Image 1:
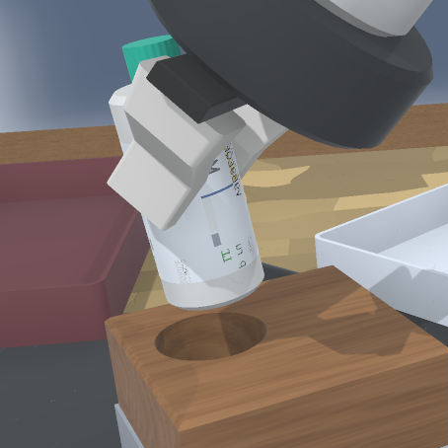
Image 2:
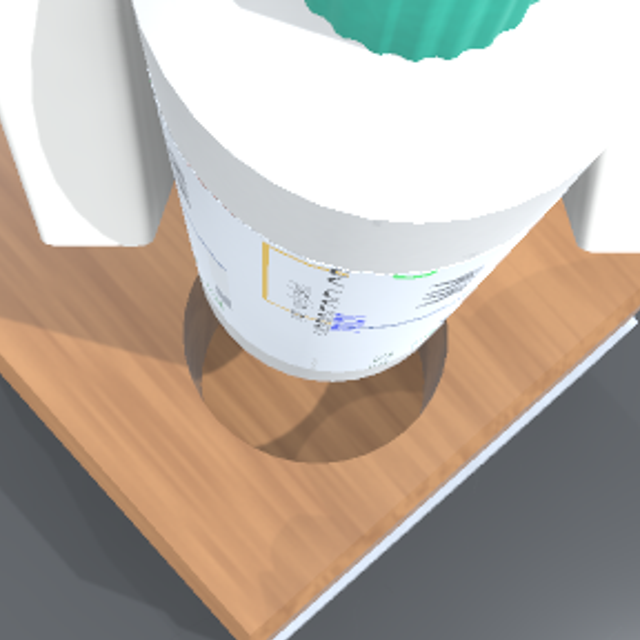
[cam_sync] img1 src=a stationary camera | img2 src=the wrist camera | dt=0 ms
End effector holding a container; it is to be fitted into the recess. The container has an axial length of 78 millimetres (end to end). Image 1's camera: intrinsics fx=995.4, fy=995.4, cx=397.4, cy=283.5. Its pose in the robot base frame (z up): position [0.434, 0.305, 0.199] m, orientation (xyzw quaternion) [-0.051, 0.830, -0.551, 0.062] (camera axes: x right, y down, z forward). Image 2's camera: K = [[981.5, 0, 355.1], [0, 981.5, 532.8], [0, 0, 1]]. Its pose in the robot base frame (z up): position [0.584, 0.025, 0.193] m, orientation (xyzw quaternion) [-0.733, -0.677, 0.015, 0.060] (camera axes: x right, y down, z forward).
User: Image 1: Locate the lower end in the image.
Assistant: [217, 291]

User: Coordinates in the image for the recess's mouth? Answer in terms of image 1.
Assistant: [211, 335]

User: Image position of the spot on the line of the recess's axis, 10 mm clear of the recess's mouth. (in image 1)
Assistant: [207, 306]

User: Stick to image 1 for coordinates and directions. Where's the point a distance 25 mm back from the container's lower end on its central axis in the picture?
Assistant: [196, 216]

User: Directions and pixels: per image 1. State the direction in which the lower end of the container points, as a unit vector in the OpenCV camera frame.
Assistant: [0.18, 0.91, 0.39]

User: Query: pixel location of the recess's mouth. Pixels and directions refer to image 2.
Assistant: [316, 332]

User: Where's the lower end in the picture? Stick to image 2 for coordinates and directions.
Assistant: [328, 253]

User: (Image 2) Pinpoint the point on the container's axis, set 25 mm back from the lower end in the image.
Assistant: [347, 181]

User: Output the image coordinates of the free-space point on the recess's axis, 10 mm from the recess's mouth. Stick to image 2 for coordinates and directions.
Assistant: [318, 307]

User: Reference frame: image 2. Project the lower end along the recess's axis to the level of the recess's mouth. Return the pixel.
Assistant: [324, 300]

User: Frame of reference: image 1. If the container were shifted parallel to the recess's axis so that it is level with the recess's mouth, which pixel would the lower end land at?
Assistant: [223, 337]

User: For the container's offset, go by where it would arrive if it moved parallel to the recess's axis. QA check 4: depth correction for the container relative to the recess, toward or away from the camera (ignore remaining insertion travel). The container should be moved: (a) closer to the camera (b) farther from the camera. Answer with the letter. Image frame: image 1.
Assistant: b

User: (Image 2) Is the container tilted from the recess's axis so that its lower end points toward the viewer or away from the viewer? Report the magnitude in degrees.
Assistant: away, 7 deg

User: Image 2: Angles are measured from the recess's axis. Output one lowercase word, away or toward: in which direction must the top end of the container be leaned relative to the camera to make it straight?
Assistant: away

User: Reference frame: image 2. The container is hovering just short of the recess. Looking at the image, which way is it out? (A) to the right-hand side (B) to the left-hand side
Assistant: A

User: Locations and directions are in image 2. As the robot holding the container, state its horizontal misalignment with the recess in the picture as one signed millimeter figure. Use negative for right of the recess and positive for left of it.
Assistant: -0.8 mm
